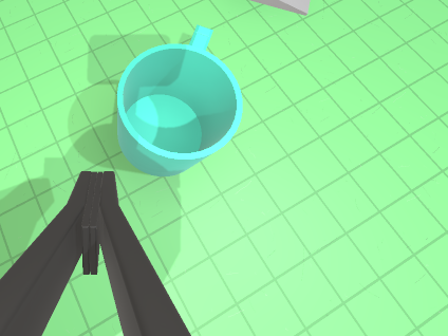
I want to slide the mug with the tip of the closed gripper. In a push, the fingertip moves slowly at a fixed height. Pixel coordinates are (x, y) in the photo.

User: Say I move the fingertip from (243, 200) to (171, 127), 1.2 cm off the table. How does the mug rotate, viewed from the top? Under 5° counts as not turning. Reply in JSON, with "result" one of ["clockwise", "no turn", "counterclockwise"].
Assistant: {"result": "no turn"}
